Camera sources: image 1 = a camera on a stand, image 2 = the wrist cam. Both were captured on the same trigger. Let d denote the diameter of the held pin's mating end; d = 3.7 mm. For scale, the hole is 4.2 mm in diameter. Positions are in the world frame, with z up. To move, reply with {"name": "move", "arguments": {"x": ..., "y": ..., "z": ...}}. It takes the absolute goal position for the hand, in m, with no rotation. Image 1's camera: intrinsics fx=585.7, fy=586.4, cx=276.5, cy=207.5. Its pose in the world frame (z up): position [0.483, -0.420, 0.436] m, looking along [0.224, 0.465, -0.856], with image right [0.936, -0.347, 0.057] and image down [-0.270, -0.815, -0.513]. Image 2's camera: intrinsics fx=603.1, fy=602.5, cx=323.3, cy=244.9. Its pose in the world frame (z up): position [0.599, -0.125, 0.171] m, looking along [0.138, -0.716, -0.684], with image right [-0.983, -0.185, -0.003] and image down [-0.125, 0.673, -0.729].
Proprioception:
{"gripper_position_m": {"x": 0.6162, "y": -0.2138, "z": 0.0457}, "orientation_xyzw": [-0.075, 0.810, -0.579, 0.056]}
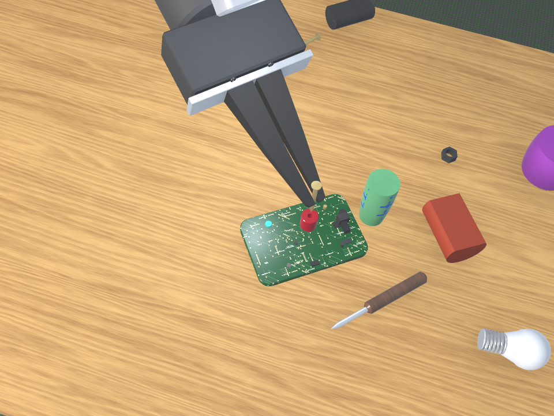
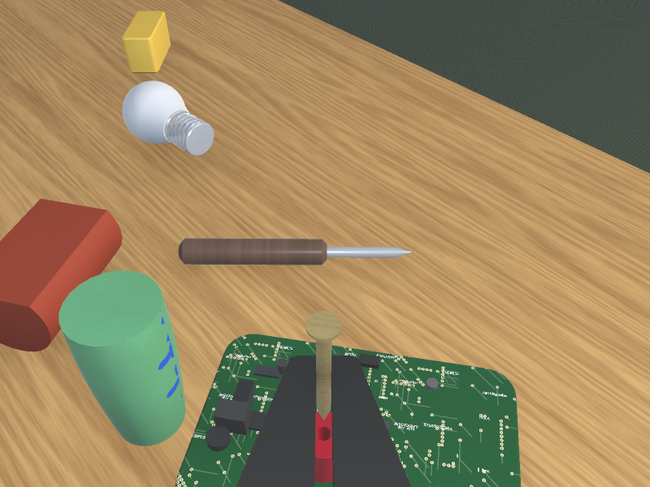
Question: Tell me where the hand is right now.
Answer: {"x": 0.6162, "y": -0.2138, "z": 0.0457}
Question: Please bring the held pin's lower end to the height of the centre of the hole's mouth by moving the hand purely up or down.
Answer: {"name": "move", "arguments": {"x": 0.6162, "y": -0.2138, "z": 0.0383}}
